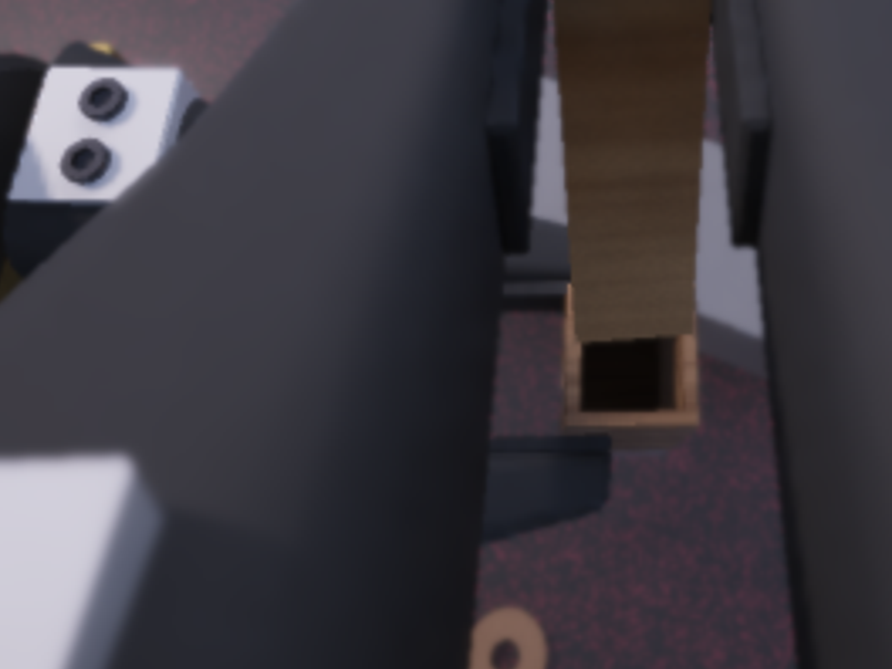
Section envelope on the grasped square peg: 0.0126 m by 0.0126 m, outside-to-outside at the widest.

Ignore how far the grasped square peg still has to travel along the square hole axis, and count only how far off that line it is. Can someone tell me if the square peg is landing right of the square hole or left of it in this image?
It's landing left of it.

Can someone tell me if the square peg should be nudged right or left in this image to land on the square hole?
It should be nudged right.

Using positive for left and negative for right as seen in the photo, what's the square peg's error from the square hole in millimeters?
+1.6 mm

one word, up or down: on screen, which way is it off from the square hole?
up

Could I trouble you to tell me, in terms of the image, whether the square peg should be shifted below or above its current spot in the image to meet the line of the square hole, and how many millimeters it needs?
Below, 4.5 mm

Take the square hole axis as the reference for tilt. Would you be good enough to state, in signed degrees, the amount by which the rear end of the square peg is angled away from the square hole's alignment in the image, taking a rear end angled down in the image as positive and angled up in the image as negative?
-19.6°

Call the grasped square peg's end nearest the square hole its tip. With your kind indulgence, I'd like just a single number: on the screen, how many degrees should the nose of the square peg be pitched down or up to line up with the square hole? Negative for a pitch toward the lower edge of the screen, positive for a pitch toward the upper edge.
+19.6°

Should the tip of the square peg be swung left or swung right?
It should be swung left.

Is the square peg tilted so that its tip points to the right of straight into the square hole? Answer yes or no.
yes
